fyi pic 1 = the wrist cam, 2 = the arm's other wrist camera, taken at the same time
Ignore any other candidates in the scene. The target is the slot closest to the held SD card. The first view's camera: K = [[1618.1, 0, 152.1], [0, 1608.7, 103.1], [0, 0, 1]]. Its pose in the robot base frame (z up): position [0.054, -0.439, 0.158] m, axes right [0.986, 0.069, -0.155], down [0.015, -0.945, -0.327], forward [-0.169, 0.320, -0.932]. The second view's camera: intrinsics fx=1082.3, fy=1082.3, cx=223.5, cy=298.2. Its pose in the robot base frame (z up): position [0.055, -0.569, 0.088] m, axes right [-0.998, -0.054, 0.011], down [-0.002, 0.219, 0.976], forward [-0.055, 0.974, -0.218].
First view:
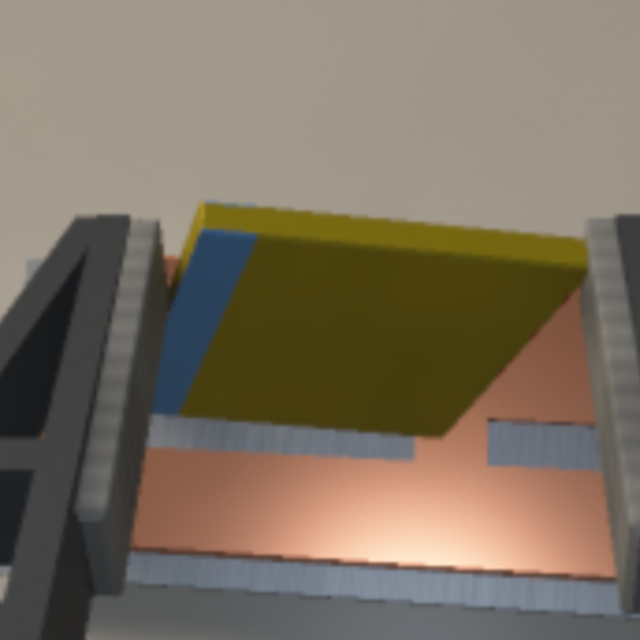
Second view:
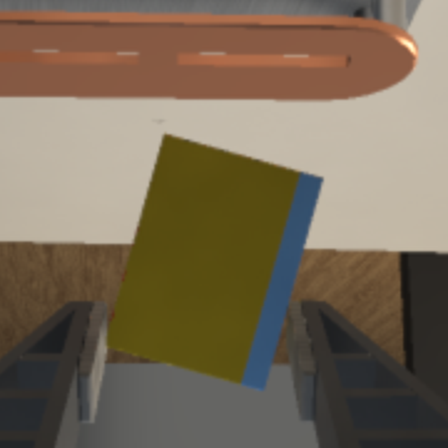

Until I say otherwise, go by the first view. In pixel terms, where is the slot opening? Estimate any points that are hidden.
(263, 430)
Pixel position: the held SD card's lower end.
(288, 413)
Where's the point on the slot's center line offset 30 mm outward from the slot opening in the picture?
(223, 370)
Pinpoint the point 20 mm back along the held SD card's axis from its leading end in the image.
(350, 312)
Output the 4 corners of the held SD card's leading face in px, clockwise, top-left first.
(133, 387), (439, 413), (441, 440), (131, 413)
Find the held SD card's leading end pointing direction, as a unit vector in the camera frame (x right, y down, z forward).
[-0.14, 0.50, 0.85]
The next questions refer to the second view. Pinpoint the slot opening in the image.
(264, 60)
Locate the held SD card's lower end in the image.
(243, 156)
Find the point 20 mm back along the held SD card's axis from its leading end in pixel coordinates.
(206, 288)
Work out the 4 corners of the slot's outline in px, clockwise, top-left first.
(177, 53), (352, 56), (347, 67), (177, 64)
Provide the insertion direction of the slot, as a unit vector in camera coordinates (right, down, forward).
[-0.01, -0.98, 0.22]
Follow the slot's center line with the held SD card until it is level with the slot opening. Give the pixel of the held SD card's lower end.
(242, 58)
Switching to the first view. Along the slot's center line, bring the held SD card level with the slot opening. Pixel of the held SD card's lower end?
(301, 440)
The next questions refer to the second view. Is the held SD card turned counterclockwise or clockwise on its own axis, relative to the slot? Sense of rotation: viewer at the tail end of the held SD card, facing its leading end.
Counterclockwise
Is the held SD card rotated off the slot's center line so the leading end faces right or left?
Right
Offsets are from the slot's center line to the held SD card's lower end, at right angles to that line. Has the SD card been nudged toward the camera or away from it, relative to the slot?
Toward it
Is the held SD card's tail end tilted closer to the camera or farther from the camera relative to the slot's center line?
Farther
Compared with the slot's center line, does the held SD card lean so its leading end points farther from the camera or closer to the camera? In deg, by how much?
11.1° closer
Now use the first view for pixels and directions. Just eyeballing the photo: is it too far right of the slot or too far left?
It's too far right.
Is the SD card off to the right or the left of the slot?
It's off to the right.
